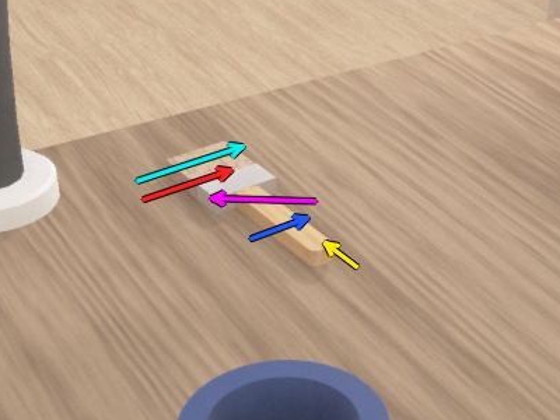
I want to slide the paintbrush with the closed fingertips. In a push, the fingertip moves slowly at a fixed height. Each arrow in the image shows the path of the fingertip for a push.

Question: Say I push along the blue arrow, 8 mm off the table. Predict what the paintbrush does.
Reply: It slides, and turns counterclockwise by about 20° (seen from above).
